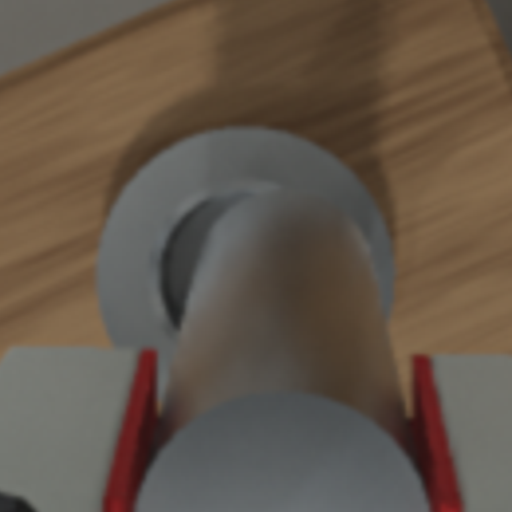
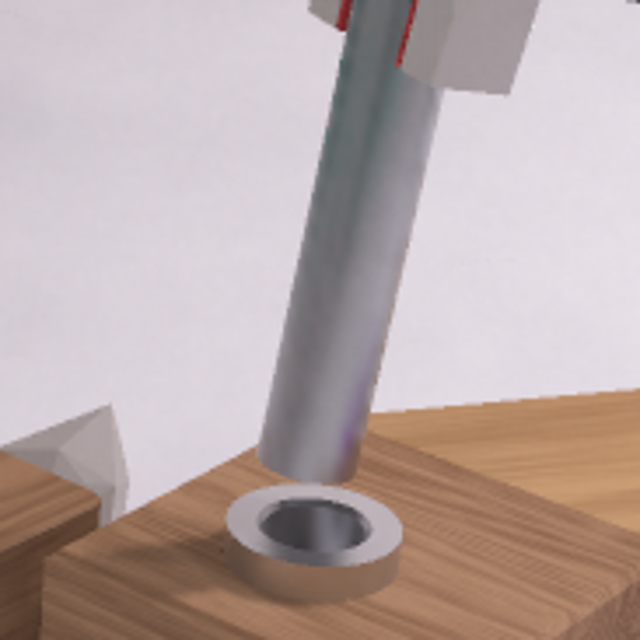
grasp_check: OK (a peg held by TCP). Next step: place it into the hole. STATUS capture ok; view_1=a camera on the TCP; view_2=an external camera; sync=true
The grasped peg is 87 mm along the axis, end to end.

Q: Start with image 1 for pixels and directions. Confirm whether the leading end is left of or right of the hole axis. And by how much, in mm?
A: right, 3.6 mm
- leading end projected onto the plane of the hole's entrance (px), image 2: (301, 514)
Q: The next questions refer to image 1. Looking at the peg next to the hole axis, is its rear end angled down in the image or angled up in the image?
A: down
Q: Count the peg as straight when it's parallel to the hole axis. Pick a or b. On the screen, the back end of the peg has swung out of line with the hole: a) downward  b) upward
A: a
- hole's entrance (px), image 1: (245, 276)
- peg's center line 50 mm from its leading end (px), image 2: (377, 144)
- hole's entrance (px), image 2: (314, 524)
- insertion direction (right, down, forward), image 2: [-0.07, 0.84, 0.55]
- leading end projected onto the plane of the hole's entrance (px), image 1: (285, 275)
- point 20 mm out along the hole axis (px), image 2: (326, 404)
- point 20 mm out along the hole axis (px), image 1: (241, 282)
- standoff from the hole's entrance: 8.7 mm
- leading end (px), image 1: (285, 277)
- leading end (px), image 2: (306, 463)
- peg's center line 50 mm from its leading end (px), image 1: (283, 393)
